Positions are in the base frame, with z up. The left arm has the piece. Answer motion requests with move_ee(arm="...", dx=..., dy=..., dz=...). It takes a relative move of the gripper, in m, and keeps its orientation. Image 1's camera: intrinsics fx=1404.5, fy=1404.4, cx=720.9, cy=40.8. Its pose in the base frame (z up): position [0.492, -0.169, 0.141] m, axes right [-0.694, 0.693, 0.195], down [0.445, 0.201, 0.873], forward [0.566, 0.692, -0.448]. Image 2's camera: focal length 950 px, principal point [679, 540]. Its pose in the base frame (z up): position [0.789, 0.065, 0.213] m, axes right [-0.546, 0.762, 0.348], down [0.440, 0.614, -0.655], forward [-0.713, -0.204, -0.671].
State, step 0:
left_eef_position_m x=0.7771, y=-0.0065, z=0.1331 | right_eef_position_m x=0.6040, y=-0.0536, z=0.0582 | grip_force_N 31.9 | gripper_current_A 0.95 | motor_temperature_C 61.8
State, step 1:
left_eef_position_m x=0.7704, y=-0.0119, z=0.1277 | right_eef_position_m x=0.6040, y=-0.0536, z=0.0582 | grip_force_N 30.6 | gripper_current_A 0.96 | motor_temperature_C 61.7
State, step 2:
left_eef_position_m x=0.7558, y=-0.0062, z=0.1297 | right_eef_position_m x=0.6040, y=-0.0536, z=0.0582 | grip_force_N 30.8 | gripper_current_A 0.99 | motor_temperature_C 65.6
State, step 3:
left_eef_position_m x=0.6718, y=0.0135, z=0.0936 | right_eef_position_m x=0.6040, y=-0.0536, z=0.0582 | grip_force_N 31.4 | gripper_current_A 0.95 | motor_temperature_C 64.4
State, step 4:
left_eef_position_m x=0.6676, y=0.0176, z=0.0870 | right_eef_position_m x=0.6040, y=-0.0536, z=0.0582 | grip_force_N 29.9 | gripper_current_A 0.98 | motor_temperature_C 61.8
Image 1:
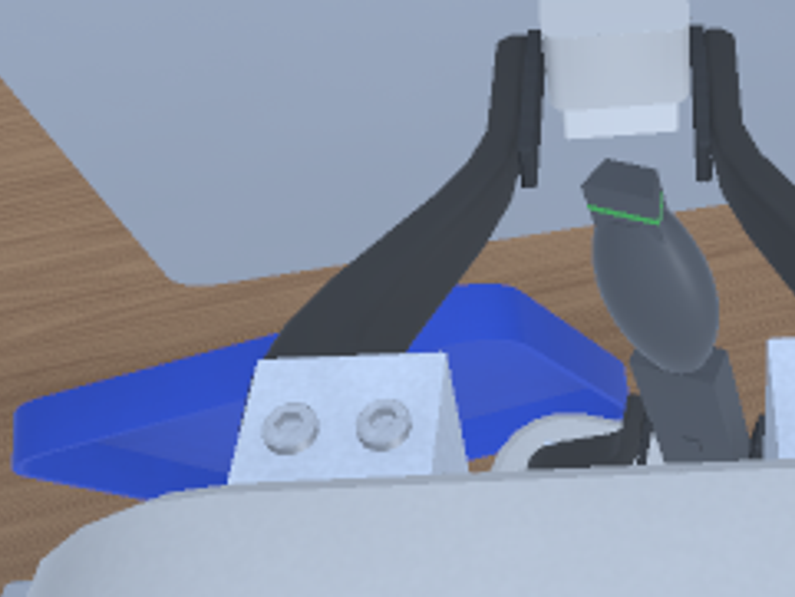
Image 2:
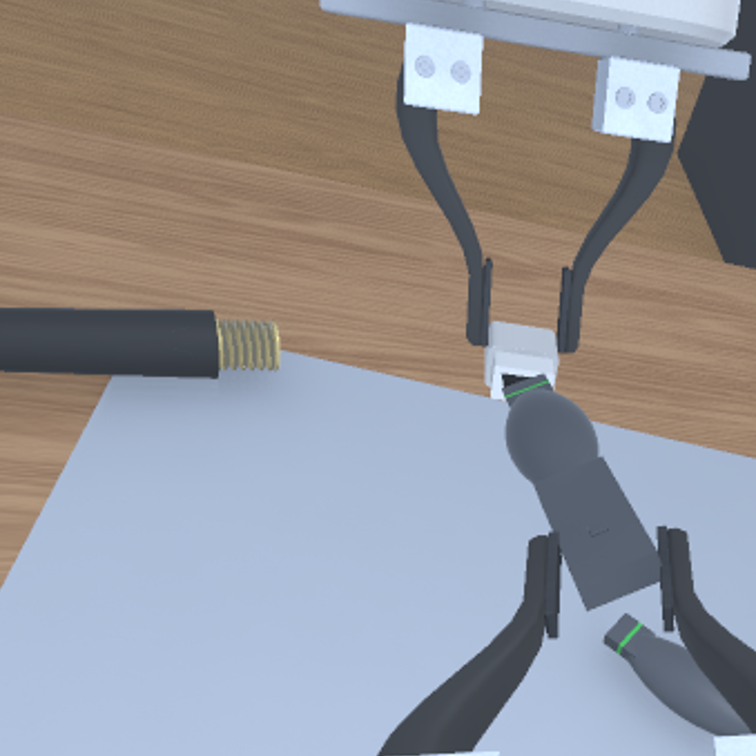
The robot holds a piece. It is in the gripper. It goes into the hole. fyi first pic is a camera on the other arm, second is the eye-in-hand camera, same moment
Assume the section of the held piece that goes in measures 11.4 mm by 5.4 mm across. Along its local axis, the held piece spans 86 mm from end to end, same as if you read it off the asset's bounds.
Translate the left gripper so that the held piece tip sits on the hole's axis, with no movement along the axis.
move_ee(arm="left", dx=0.0003, dy=0.0010, dz=-0.0045)
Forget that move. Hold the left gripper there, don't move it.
move_ee(arm="left", dx=0.0000, dy=0.0000, dz=0.0000)
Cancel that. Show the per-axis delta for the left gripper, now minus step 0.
x=-0.1095, y=0.0241, z=-0.0461
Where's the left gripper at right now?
x=0.6676, y=0.0176, z=0.0870
